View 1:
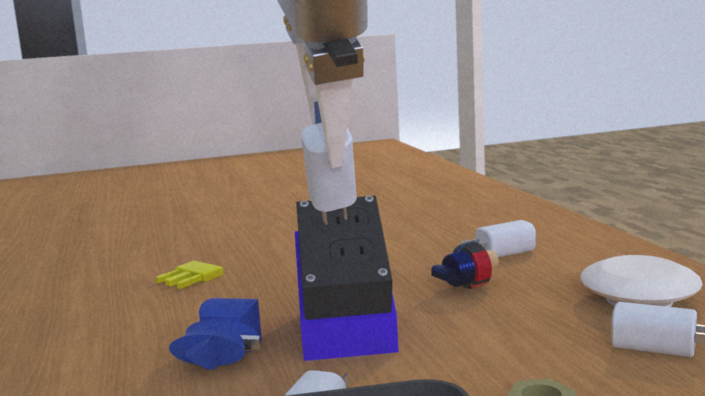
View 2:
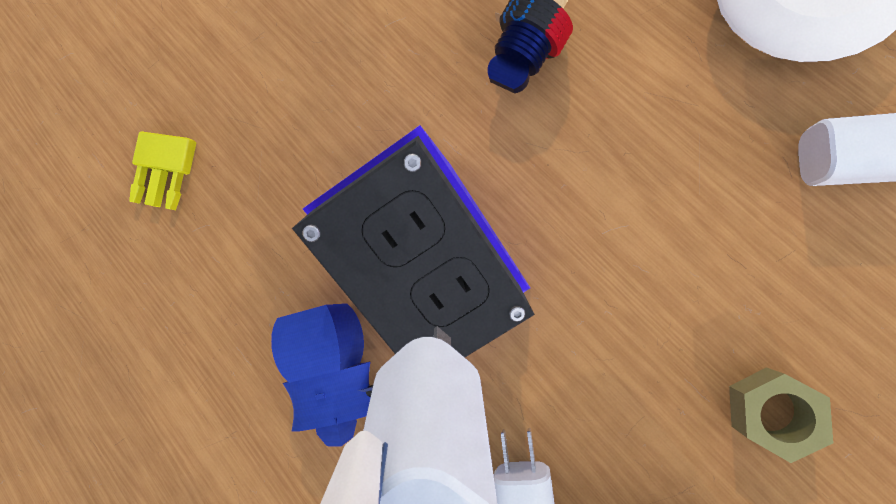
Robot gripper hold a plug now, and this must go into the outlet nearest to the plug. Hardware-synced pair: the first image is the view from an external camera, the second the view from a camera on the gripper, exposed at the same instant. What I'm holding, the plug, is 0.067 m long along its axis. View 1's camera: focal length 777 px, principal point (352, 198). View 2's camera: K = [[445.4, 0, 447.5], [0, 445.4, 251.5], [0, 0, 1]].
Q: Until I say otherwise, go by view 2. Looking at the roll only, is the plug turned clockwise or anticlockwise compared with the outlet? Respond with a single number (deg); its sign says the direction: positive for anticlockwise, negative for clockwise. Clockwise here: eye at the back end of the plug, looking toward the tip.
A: 11.3
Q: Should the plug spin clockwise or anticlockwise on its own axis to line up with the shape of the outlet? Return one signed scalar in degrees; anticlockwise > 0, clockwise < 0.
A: -11.3
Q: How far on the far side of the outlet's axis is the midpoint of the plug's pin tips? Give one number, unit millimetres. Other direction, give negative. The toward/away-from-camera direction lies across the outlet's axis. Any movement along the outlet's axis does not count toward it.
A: 5.7
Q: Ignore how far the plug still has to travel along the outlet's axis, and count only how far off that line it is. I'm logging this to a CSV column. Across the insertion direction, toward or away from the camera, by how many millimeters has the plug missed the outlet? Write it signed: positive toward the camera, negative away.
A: -5.7
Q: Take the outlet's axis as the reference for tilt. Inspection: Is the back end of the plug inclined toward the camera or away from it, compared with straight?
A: The back end is inclined 2.8° away from the camera.
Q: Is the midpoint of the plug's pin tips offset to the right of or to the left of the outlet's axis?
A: Left
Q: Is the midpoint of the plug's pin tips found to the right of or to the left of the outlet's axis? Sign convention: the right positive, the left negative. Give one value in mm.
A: -8.6
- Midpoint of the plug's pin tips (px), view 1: (334, 219)
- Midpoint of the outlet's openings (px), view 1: (352, 250)
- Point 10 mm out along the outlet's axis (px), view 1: (351, 239)
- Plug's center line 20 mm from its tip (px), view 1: (332, 195)
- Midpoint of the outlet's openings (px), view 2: (449, 292)
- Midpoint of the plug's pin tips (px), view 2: (428, 344)
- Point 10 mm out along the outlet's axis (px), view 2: (451, 303)
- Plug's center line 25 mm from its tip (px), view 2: (426, 393)
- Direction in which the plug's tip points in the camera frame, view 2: [-0.02, -0.35, 0.94]
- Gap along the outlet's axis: 29.2 mm
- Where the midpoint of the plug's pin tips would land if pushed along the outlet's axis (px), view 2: (428, 307)
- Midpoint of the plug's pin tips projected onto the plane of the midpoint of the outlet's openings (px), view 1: (336, 252)
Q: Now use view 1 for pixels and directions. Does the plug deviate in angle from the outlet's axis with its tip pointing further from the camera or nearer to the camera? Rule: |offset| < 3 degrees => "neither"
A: neither
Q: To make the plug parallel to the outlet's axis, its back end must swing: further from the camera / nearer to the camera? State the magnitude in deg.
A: 1.8 degrees further
